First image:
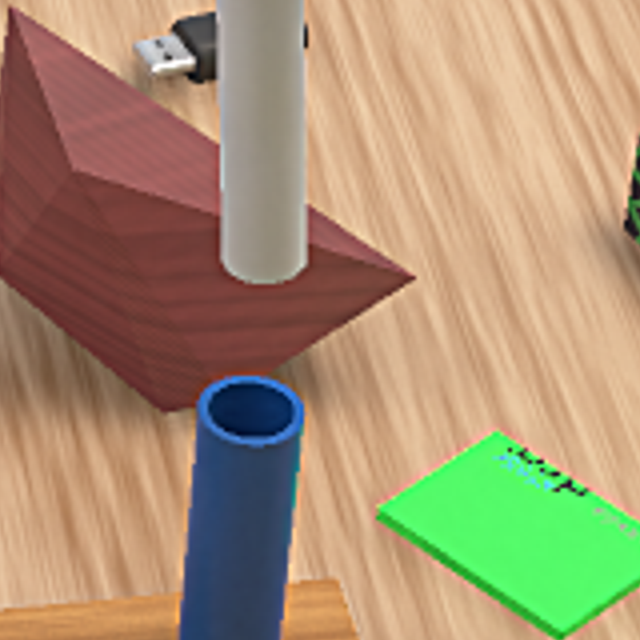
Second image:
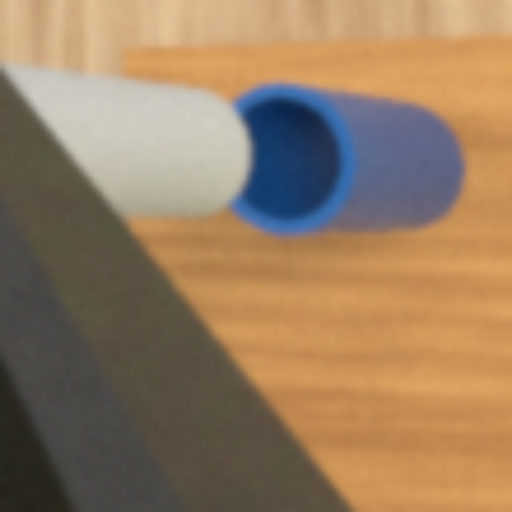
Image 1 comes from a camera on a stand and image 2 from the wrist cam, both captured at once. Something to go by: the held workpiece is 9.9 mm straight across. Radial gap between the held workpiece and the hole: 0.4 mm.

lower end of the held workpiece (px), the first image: x=264, y=257
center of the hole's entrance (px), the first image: x=251, y=410
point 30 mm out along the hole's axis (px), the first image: x=270, y=216
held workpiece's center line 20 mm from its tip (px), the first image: x=262, y=123
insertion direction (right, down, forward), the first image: [0.00, 0.78, 0.62]
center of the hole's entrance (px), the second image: x=282, y=158
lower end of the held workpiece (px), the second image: x=191, y=152
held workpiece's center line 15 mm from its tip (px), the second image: x=107, y=145
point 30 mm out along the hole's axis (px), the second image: x=167, y=150
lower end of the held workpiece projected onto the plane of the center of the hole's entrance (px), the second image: x=280, y=157
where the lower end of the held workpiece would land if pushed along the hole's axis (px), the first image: x=249, y=410

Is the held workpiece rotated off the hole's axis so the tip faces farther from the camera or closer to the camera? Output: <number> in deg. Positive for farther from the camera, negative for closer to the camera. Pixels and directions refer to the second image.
-5.0

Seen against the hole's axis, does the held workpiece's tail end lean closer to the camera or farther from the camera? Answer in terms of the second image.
farther

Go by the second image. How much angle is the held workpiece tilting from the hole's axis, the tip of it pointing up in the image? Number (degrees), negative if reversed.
-0.5

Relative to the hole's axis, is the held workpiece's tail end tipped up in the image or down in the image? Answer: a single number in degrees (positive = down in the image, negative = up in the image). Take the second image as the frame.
-0.5
